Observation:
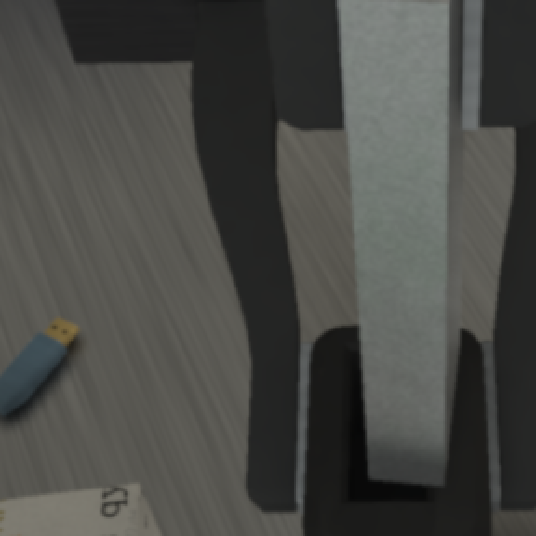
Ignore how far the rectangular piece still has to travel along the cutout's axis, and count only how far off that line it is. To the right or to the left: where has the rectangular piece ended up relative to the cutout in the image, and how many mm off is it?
To the right, 3.3 mm

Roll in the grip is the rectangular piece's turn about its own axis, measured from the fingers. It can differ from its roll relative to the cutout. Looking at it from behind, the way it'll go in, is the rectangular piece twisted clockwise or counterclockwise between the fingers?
clockwise

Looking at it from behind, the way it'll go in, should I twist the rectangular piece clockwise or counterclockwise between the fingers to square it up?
counterclockwise

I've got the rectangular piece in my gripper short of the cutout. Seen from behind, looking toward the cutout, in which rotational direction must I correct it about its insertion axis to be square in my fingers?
Counter-clockwise

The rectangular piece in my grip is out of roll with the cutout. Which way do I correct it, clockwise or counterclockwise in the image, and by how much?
Counterclockwise, by 6.9°.

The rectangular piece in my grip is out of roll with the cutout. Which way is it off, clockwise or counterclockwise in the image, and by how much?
Clockwise, by 6.9°.
